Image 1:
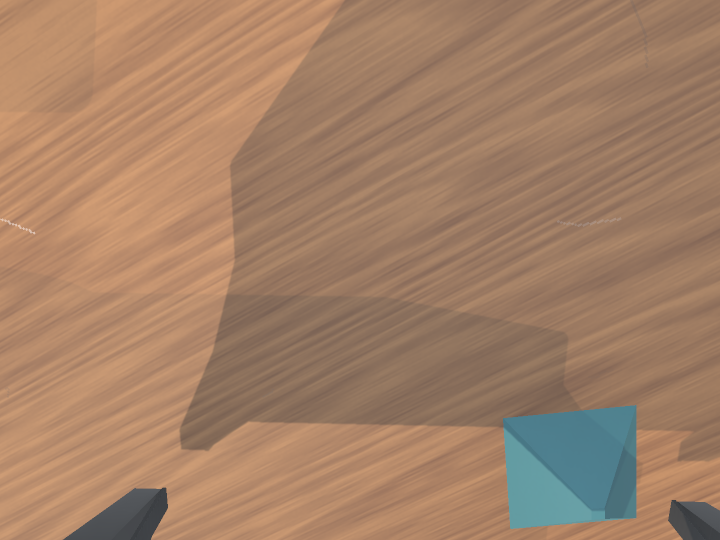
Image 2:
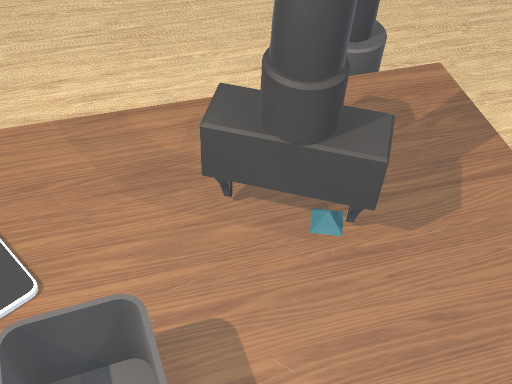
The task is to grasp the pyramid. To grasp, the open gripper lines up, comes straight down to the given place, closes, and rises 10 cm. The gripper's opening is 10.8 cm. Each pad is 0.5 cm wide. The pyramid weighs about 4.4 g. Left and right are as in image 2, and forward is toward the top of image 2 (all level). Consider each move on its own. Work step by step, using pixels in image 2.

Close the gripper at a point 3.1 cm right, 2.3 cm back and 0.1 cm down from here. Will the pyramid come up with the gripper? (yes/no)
Open fingertips: [265, 216] and [383, 241]
Their height above the table: 0.9 cm
Way in: clear.
Between the pads: nothing. They close 0.7 cm short of it.
Answer: no

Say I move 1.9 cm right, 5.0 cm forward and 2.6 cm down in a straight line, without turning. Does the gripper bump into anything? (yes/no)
Path of the gripper's tip: [288, 207] to [303, 187]
Height above the table: 1.1 cm to -1.5 cm
After 2.5 cm, a finger hits the table at [350, 212].
Answer: yes
